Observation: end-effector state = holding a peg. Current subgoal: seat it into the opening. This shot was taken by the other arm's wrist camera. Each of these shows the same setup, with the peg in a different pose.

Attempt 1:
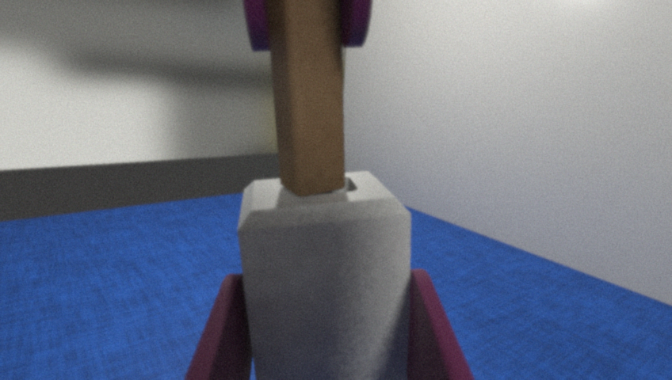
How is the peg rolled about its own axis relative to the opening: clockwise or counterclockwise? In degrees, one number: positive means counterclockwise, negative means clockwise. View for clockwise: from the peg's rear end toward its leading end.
19
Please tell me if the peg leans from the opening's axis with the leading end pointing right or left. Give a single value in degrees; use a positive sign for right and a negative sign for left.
-1
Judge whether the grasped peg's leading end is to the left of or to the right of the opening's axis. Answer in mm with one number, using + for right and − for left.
-2.5
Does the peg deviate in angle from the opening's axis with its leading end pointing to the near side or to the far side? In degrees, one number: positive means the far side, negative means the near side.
2
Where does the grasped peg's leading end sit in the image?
(312, 185)
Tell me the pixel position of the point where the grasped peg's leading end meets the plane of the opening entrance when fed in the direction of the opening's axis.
(312, 187)

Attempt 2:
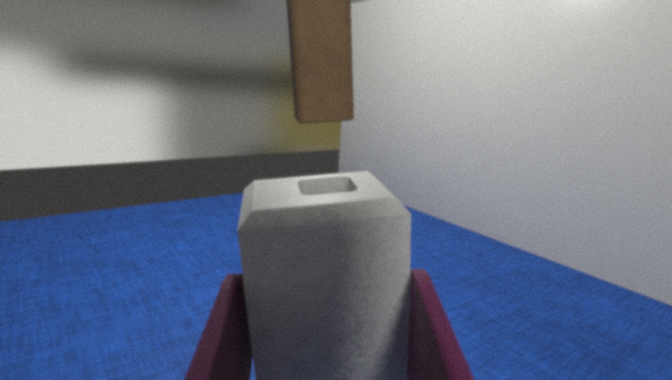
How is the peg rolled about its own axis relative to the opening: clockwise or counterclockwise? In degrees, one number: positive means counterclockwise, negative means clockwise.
0
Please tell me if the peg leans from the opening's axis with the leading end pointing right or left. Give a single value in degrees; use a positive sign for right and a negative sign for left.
0
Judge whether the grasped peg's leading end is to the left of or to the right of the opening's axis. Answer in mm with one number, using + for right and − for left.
0.0
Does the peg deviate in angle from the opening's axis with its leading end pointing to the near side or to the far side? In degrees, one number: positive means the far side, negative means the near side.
0
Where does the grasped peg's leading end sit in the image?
(323, 118)
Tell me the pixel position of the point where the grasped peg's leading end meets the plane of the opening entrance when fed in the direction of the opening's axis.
(326, 185)

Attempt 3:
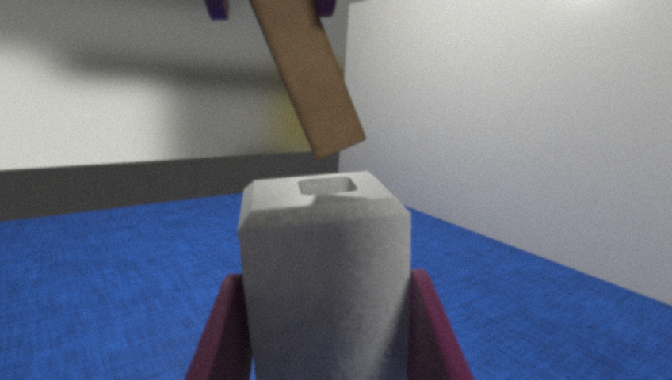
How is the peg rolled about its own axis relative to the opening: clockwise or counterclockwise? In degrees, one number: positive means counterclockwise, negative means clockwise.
-3
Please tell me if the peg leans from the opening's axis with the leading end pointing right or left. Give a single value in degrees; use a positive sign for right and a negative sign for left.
20
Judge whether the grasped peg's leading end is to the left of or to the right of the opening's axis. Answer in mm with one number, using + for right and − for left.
2.5
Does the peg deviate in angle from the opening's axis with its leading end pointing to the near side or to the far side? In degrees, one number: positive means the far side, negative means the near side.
-5
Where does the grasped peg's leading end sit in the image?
(339, 148)
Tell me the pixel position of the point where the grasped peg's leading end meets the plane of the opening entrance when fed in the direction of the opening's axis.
(340, 183)

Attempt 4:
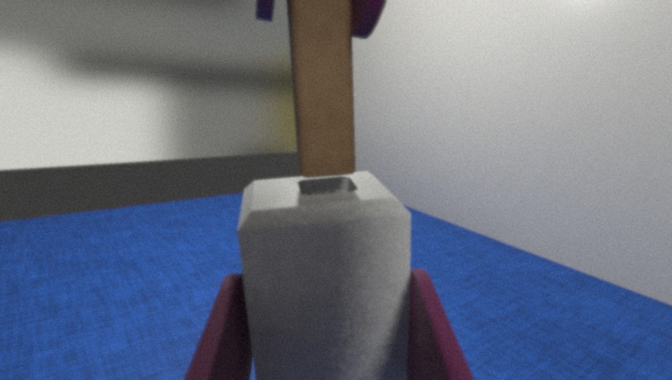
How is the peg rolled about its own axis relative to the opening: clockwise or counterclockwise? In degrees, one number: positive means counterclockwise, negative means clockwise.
0
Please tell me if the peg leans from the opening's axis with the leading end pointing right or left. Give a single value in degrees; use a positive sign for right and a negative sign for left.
0
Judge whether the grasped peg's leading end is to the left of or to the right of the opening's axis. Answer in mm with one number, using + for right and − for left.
0.0
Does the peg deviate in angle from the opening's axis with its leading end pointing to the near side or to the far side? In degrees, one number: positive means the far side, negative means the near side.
0
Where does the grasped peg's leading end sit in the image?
(325, 169)
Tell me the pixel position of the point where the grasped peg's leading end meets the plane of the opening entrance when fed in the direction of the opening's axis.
(326, 185)

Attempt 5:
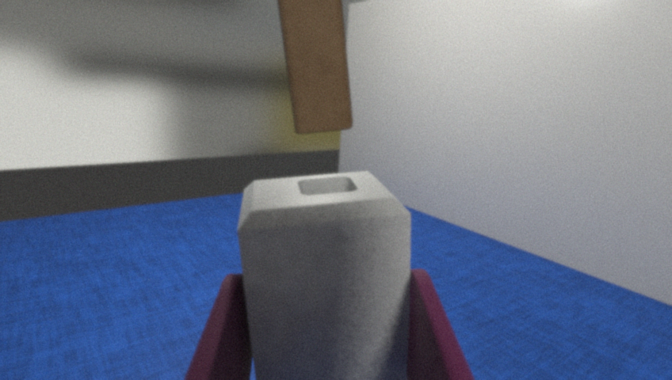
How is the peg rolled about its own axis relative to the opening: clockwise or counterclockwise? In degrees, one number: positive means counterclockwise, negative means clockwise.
-12
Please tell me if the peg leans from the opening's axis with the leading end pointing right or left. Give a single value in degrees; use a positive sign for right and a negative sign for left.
4
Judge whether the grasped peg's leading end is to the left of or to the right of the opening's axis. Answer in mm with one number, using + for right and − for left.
0.3
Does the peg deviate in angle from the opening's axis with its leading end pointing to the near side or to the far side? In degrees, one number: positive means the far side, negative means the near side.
0
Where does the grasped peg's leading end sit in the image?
(325, 127)
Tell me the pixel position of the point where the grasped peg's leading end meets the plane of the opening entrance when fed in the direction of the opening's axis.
(328, 187)

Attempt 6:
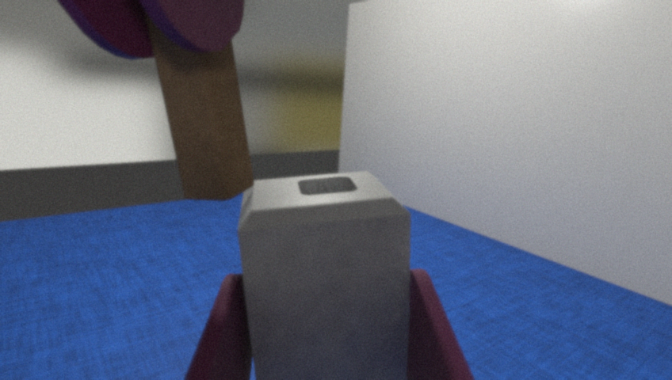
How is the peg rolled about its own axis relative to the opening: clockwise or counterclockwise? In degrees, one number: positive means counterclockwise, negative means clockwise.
-28
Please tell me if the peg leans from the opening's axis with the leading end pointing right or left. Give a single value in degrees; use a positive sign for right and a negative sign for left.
3
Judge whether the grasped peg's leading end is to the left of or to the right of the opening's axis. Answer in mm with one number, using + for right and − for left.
-18.0
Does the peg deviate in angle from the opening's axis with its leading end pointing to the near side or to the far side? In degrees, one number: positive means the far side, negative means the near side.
0
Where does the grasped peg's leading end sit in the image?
(220, 191)
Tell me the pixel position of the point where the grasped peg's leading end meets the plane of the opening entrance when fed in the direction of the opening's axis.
(220, 193)

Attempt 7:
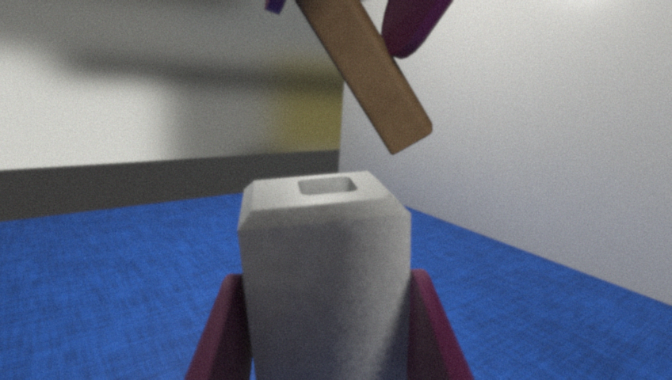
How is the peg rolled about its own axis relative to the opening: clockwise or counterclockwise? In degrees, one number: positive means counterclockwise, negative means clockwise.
-23
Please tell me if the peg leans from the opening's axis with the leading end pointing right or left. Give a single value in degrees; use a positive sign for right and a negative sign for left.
31
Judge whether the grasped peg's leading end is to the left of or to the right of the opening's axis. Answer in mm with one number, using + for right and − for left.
15.9
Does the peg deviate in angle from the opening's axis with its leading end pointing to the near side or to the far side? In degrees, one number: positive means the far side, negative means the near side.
0
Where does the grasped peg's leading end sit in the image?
(412, 139)
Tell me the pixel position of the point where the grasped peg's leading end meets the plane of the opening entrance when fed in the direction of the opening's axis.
(411, 165)
